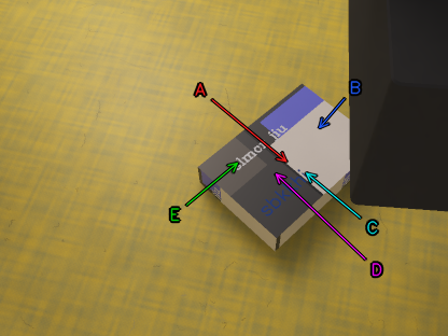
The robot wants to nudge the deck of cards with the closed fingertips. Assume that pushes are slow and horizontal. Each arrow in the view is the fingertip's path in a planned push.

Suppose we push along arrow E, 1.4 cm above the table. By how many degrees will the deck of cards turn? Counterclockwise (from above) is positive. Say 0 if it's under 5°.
-19
